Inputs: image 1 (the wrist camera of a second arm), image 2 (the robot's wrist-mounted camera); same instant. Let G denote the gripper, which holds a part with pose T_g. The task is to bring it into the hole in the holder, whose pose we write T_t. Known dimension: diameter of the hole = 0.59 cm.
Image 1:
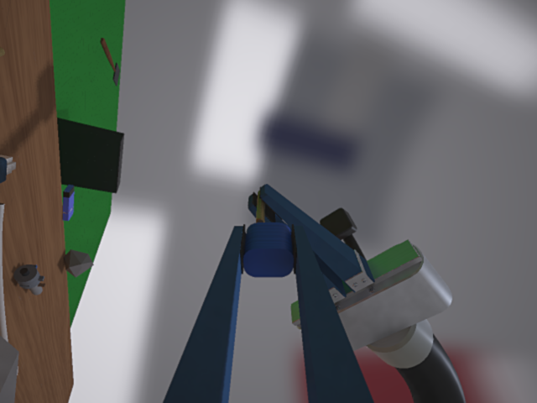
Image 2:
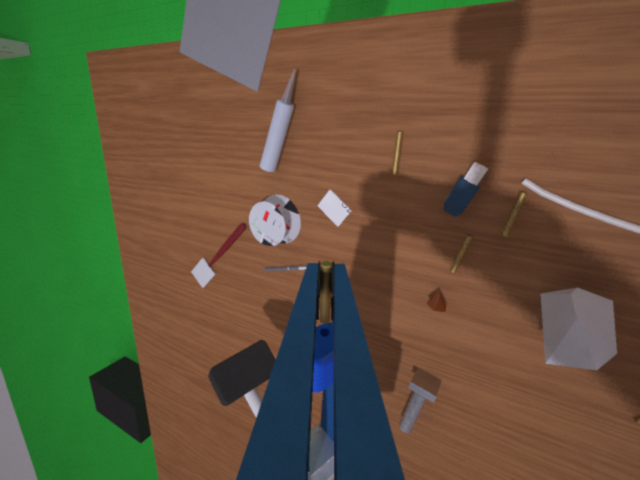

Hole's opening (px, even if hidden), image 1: (259, 230)
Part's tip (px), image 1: (260, 222)
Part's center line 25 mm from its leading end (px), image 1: (261, 201)
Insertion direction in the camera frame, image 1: [0.00, 0.53, -0.85]
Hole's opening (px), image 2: (324, 332)
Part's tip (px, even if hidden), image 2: (324, 321)
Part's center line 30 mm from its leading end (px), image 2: (325, 277)
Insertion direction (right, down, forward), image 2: [-0.01, 0.84, 0.54]
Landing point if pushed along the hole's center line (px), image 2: (324, 332)
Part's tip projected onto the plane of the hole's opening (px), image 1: (259, 230)
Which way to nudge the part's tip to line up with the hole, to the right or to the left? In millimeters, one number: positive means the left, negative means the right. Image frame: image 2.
0
